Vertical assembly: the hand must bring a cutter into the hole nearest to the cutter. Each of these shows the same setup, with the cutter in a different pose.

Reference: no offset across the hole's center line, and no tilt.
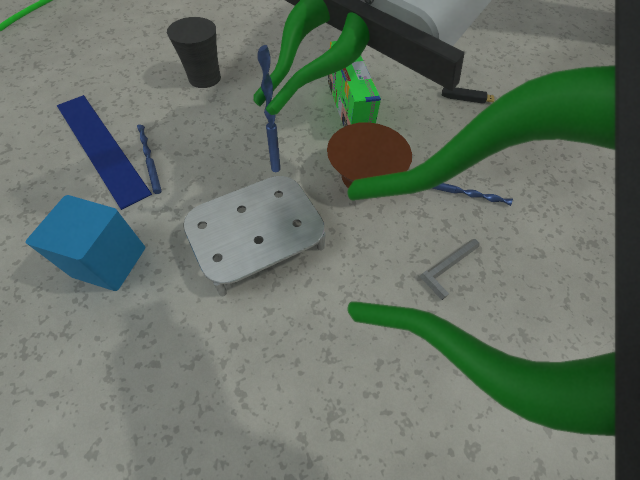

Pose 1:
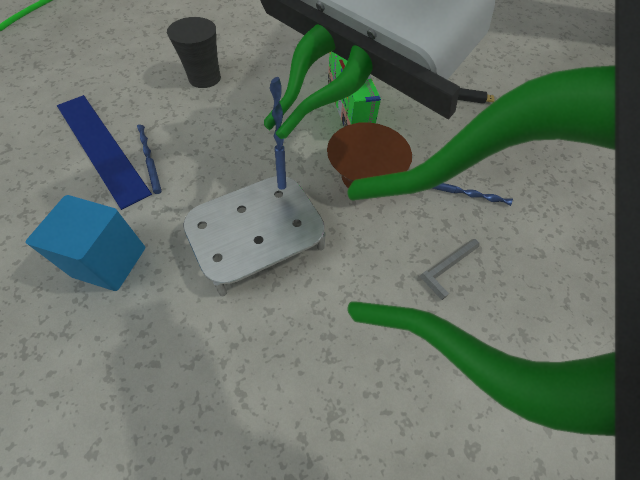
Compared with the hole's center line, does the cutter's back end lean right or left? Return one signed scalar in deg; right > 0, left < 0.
1
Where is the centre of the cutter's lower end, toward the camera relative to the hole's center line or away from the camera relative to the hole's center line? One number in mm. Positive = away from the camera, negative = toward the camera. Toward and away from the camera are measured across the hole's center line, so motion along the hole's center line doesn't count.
-1.5
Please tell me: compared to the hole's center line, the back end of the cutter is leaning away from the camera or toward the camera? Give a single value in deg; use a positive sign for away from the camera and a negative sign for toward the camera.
1

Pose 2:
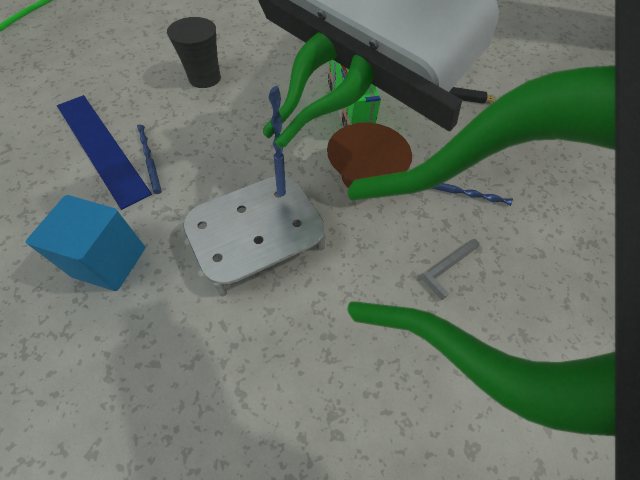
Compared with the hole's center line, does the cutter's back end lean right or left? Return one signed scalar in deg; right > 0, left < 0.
1
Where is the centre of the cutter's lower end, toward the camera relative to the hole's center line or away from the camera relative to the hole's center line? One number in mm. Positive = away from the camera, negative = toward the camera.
-6.4
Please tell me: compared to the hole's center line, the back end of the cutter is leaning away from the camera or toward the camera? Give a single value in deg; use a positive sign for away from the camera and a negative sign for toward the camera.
0

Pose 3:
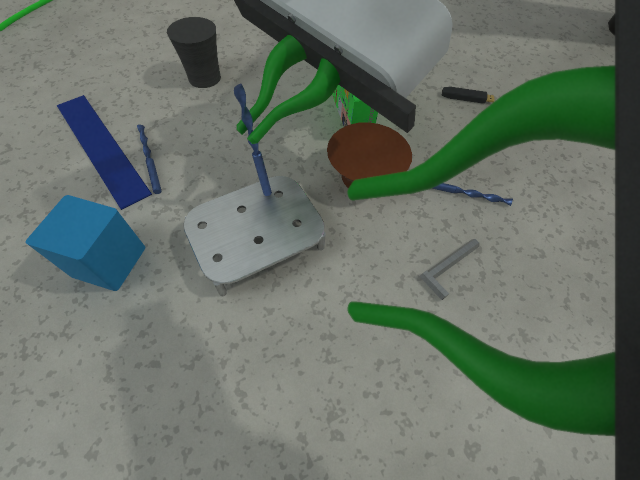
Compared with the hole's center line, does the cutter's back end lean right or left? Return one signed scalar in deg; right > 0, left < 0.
-5
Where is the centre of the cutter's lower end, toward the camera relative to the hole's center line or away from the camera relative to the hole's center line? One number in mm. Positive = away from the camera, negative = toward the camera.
1.2
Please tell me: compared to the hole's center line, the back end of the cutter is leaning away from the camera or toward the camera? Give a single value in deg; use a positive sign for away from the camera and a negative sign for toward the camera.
7
